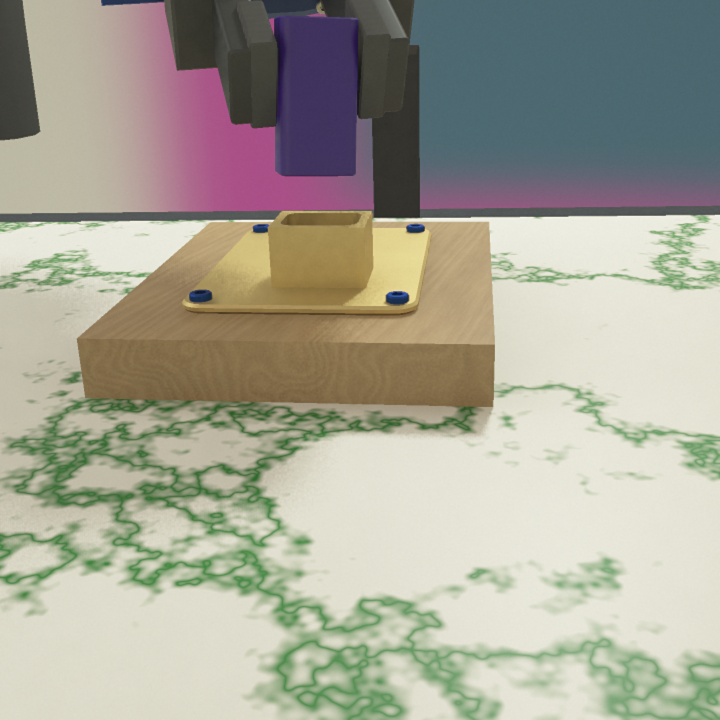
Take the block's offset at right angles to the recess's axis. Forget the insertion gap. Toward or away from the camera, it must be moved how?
Away from the camera
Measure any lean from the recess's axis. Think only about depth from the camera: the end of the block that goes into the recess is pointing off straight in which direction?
Toward the camera
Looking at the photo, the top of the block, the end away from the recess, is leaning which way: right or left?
right
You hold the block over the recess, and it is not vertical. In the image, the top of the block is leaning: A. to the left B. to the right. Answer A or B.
B
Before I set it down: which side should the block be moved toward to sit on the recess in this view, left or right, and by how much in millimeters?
Right, 1.2 millimeters
